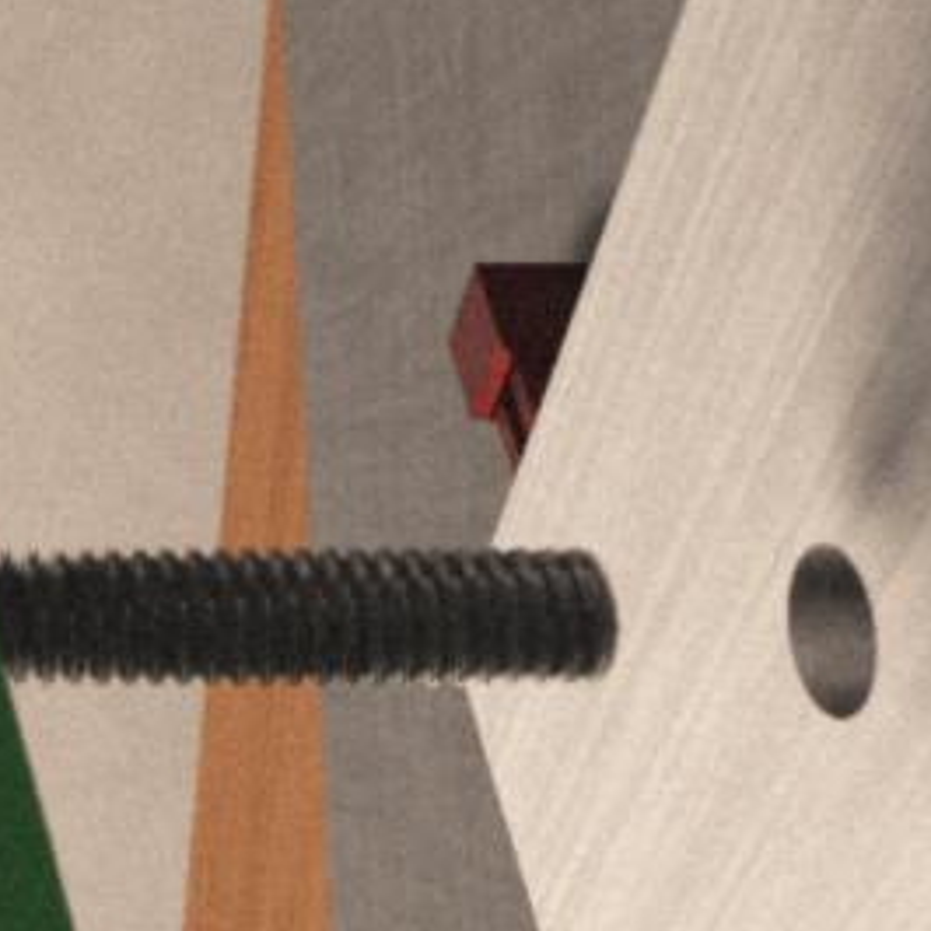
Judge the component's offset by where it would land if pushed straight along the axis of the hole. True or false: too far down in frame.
False
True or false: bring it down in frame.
True
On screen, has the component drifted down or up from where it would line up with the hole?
Up
